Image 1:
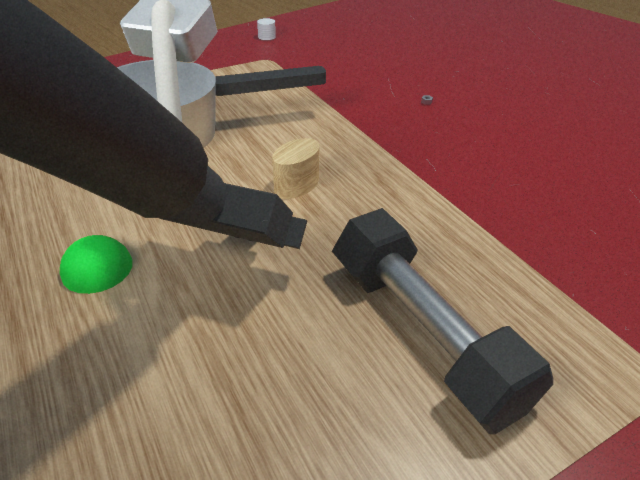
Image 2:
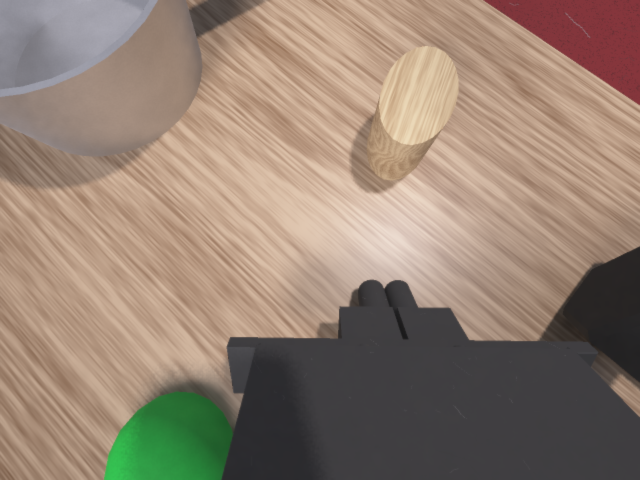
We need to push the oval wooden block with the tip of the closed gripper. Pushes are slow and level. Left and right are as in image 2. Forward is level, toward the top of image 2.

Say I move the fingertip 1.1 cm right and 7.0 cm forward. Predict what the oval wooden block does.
It slides along with almost no turn.

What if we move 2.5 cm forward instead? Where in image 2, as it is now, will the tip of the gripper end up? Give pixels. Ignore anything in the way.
[381, 244]
